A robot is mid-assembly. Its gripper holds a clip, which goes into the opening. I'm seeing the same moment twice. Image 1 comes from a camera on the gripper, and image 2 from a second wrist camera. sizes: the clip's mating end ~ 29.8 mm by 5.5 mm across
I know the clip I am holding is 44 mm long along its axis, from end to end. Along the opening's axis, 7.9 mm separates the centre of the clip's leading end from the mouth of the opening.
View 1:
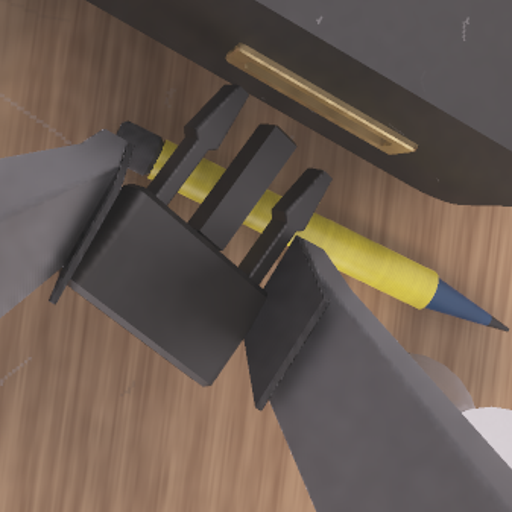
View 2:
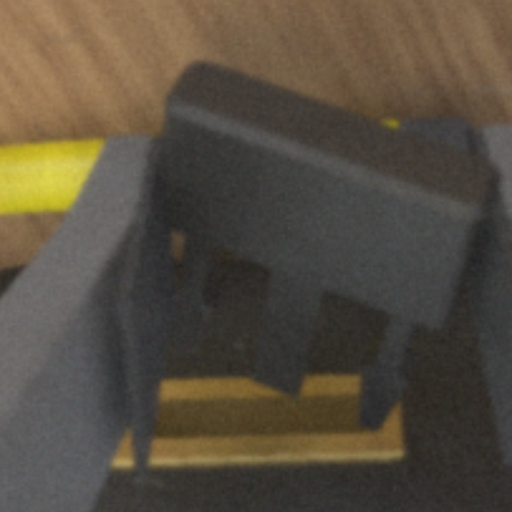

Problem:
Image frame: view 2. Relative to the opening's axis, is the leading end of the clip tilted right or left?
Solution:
Left
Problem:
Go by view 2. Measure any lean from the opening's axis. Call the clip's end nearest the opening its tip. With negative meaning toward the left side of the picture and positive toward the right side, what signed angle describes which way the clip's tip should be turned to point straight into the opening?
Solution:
+8°
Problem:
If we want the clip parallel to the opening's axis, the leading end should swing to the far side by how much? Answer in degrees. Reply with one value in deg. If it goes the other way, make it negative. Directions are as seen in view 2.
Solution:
-6
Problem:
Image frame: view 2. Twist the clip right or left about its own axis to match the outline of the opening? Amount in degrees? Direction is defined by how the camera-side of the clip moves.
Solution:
Right, 20°
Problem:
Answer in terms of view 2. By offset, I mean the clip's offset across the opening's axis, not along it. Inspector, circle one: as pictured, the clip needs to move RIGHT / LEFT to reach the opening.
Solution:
Left
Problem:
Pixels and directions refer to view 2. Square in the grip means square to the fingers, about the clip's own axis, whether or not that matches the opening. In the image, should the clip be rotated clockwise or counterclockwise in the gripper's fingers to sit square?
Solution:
counterclockwise
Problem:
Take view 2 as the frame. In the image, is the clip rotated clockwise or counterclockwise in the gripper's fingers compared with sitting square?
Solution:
clockwise
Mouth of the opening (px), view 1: (317, 105)
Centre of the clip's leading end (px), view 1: (279, 133)
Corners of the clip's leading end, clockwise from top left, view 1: (223, 84), (239, 84), (333, 180), (316, 176)
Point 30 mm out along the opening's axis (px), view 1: (240, 252)
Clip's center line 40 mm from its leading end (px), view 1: (147, 316)
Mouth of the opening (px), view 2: (253, 416)
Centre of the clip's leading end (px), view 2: (281, 374)
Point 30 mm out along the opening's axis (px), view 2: (240, 250)
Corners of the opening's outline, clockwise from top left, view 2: (133, 400), (374, 393), (376, 432), (129, 440)
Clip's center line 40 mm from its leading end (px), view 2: (328, 156)
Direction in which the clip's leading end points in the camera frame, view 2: [-0.14, 0.71, 0.69]
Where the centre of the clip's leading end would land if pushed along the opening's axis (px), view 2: (284, 414)
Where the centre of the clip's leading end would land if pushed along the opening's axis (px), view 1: (299, 95)
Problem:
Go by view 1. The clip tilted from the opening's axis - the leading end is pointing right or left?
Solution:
Right
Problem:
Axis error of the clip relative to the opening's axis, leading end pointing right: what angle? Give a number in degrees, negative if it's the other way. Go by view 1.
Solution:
8
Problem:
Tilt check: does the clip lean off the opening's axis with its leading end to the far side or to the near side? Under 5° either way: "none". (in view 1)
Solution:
Far side
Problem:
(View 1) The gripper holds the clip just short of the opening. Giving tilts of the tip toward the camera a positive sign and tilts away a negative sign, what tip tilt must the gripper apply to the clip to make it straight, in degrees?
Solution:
+7°
